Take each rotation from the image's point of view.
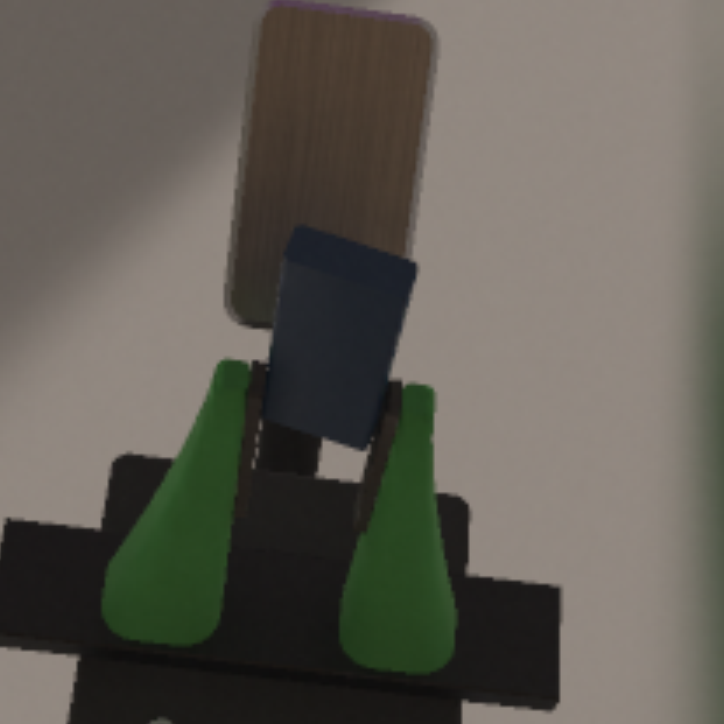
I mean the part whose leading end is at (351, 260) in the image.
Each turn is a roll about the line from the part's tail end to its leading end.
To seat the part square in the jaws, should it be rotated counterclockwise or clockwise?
Counterclockwise
